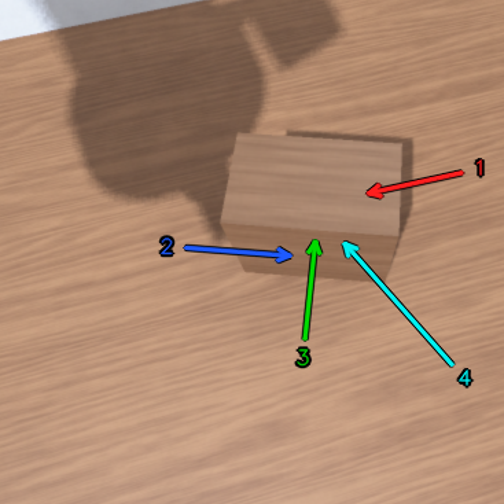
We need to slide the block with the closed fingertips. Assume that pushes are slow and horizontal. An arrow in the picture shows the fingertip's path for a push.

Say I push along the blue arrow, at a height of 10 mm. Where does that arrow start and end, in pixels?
From (186, 247) to (289, 255)

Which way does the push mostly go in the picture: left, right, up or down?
right

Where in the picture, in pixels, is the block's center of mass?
(316, 213)

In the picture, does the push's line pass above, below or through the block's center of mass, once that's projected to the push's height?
Below it

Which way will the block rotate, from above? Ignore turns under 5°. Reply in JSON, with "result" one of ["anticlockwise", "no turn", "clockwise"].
{"result": "anticlockwise"}
